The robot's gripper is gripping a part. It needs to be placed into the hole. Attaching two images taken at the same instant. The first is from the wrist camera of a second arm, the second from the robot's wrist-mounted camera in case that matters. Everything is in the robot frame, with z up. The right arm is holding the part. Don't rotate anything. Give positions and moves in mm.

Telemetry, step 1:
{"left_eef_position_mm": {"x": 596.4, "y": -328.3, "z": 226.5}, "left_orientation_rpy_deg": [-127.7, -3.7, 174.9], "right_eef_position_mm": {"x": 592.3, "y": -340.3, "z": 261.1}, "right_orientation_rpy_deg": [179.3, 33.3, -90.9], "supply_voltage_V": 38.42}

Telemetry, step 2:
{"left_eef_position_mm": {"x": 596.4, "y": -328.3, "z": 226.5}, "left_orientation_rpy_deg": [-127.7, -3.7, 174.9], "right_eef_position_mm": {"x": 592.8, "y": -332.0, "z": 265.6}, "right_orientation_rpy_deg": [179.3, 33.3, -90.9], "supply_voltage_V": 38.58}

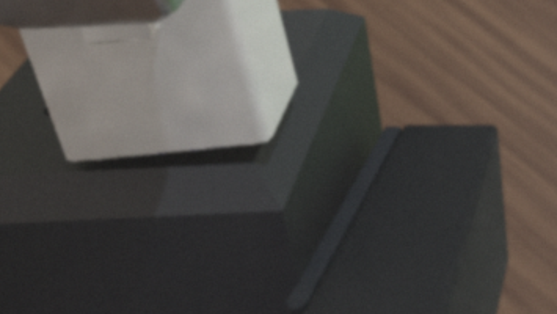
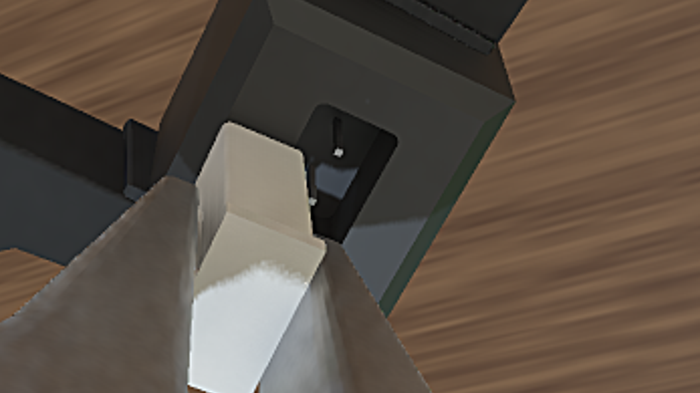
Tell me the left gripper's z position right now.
226.5 mm
